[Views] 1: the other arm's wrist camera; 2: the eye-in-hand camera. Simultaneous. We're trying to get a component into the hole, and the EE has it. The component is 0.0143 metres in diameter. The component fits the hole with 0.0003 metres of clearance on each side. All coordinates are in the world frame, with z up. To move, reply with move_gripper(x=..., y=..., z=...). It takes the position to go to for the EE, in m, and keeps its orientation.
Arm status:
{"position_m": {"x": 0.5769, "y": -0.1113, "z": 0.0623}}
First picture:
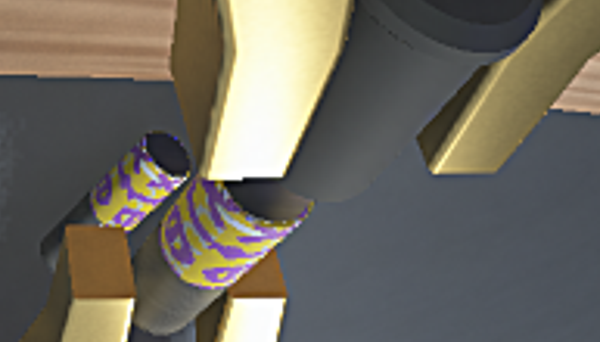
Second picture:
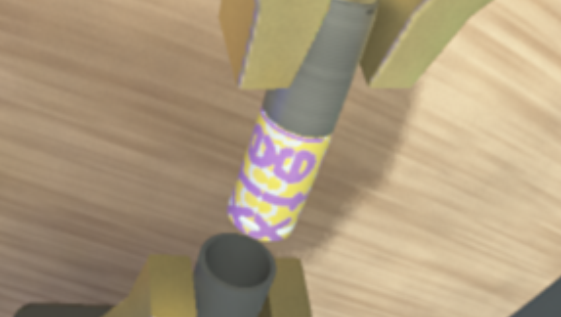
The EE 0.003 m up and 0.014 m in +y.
move_gripper(x=0.5769, y=-0.0973, z=0.0653)
